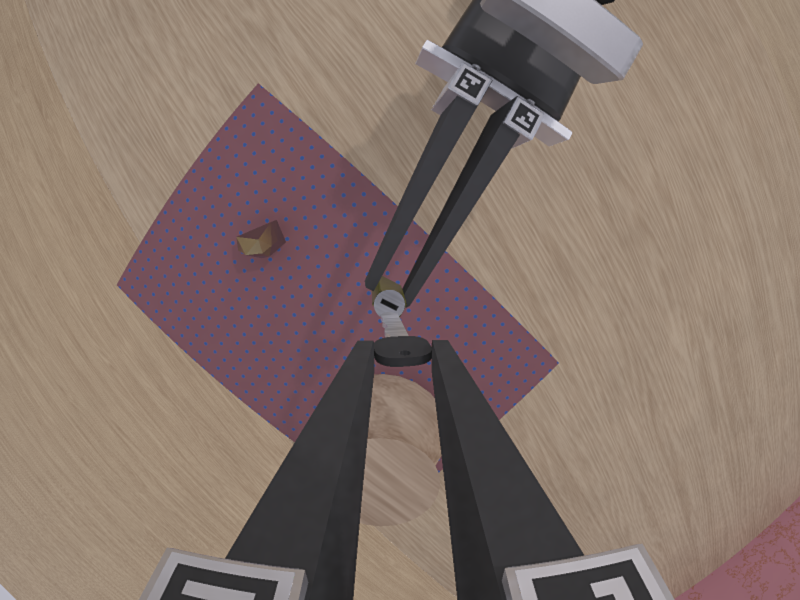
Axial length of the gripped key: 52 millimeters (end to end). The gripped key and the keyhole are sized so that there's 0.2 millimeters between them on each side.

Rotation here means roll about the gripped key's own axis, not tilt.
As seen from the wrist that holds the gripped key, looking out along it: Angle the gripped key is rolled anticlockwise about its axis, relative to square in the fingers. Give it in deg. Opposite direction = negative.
0
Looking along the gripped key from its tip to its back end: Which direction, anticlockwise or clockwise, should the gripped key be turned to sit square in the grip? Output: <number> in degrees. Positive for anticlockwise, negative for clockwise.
0
